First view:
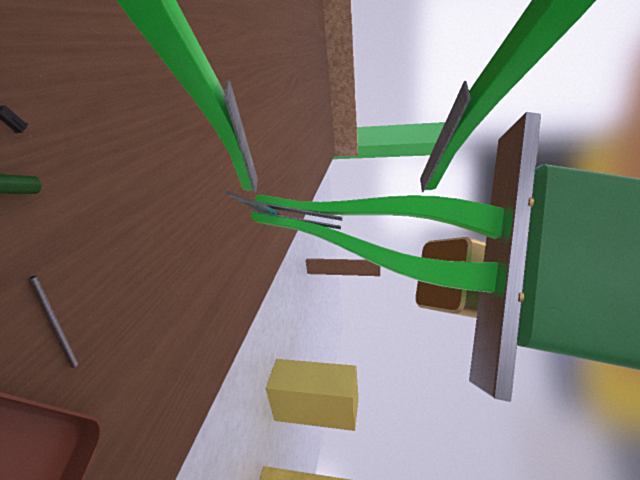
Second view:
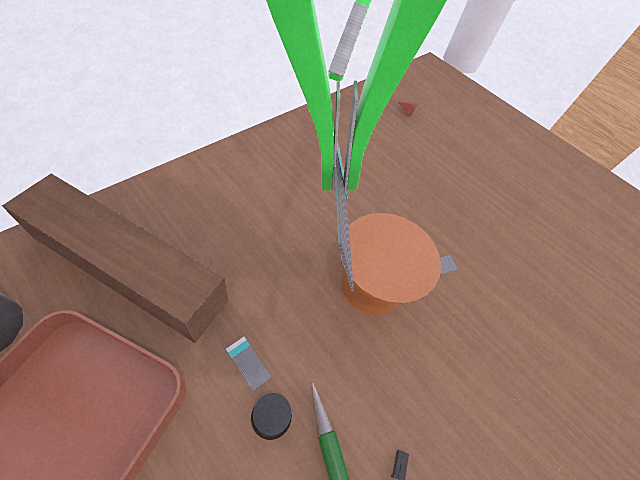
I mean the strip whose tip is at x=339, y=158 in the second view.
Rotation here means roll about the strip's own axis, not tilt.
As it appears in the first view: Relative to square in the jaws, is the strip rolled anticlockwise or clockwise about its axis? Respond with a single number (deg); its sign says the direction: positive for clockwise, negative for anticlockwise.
+12
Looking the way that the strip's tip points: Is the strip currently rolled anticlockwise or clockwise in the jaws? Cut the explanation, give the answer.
anticlockwise
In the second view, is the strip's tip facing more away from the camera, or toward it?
away
